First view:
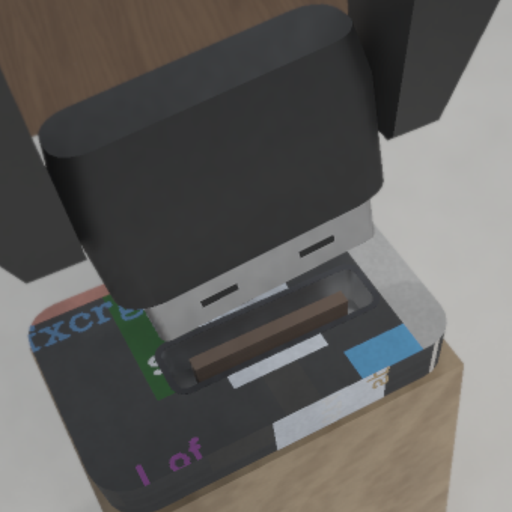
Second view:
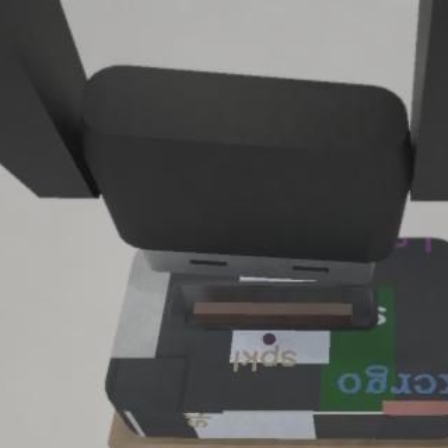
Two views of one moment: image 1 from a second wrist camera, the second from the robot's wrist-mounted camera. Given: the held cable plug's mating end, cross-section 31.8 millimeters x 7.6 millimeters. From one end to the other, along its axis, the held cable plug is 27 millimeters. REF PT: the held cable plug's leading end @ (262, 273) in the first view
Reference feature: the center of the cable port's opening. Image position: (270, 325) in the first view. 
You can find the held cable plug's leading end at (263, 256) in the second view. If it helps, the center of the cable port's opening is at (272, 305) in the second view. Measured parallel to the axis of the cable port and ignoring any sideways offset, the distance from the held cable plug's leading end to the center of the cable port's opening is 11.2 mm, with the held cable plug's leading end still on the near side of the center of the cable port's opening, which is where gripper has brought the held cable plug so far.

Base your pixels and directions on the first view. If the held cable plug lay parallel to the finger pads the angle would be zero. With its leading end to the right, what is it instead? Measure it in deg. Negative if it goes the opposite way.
5
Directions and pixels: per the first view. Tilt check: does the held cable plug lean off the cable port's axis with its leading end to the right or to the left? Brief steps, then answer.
Leading end at (262, 273)
20 mm back along its center line: (218, 136)
If it were straight, that would be at (243, 145)
The difference has a component of 23.9 px to the left
At about 9.31 px/mm, that's 23.9 / 9.31 = 2.6 mm
Its tail end leans asin(2.6 / 20) = 7° that way, so its leading end points to the right
Answer: Right
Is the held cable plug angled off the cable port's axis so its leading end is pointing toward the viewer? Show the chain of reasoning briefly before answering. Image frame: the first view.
If it were straight, the held cable plug would be seen about 42° from end-on
It's seen about 49° from end-on
Its tail end leans 49 - 42 = 7° away from the viewer, so its leading end points toward the viewer
Answer: Yes
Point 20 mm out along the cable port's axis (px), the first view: (255, 223)
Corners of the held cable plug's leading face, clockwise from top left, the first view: (144, 310), (350, 207), (378, 236), (164, 345)
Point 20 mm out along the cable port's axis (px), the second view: (254, 209)
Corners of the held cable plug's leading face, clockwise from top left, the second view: (154, 227), (372, 240), (372, 285), (147, 272)
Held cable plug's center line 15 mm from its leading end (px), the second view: (255, 185)
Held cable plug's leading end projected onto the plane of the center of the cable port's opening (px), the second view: (272, 305)
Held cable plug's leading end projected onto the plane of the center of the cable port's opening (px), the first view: (270, 325)
